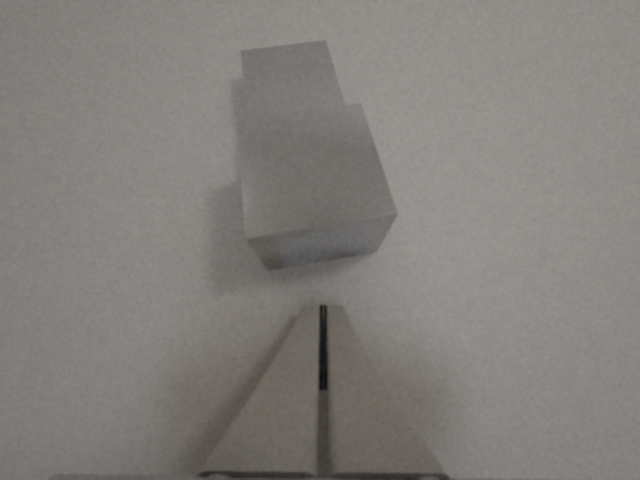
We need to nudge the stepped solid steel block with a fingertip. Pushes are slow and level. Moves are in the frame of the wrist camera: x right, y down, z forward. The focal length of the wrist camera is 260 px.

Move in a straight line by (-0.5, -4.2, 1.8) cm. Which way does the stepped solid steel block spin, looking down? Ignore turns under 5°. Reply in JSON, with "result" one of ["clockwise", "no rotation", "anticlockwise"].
{"result": "no rotation"}
